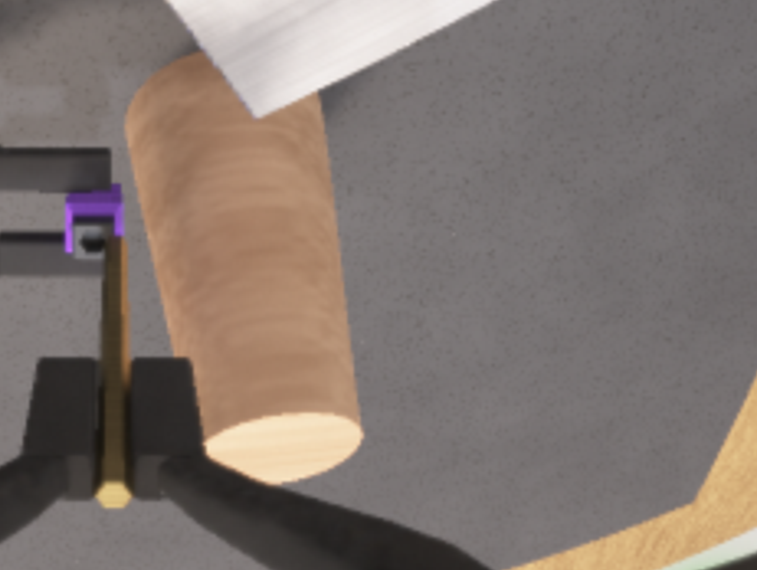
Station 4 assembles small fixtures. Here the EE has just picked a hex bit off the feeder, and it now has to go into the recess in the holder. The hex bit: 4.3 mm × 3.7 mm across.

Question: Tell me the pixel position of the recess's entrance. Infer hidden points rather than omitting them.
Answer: (92, 242)
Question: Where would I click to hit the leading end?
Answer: (115, 243)
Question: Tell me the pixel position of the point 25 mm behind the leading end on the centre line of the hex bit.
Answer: (115, 295)
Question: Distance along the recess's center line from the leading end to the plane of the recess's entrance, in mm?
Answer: 0.5 mm
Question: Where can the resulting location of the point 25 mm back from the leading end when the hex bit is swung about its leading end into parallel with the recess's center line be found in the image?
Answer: (115, 295)
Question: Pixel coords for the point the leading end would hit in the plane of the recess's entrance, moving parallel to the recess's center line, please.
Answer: (115, 242)
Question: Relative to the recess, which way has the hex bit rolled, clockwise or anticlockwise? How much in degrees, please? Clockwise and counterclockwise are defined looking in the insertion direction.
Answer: Can't tell exactly from this view: probably between 25° clockwise and 11° anticlockwise. I'd look again from closer, or from another side.
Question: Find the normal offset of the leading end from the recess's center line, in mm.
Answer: 4.2
